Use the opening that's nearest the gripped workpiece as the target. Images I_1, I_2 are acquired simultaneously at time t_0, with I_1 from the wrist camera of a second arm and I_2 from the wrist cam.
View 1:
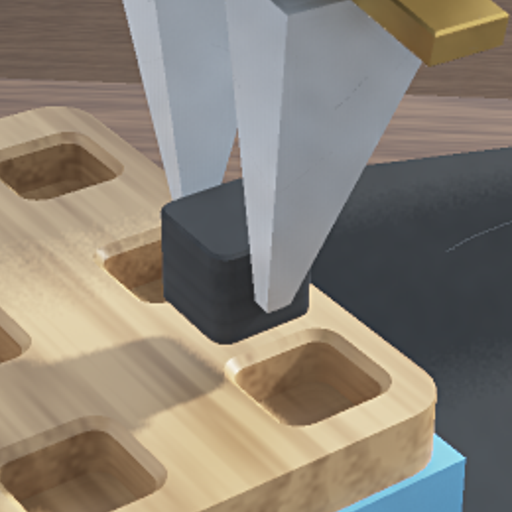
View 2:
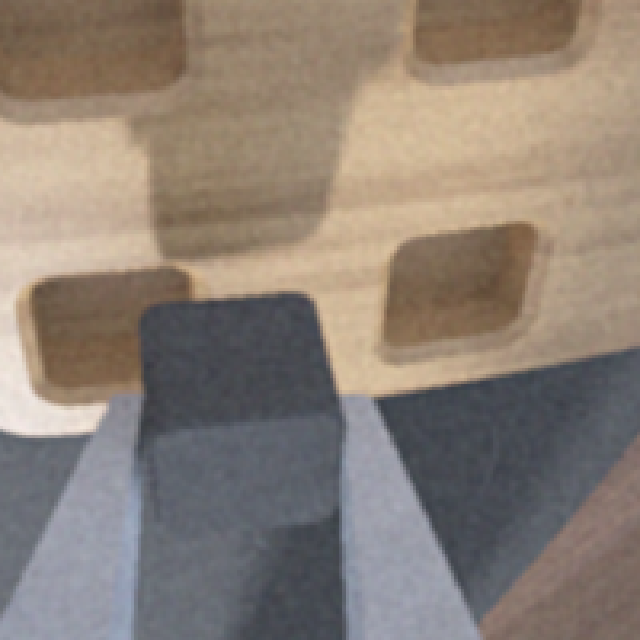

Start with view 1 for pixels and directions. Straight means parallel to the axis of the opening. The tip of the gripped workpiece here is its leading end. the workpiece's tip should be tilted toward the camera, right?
yes

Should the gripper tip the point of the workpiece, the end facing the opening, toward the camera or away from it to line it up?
Toward the camera

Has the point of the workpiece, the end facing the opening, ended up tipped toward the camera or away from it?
Away from it

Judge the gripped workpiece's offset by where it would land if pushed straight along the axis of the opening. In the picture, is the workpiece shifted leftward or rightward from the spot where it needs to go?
It's shifted leftward.

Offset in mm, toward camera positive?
-7.6 mm

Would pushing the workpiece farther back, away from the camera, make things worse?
Yes
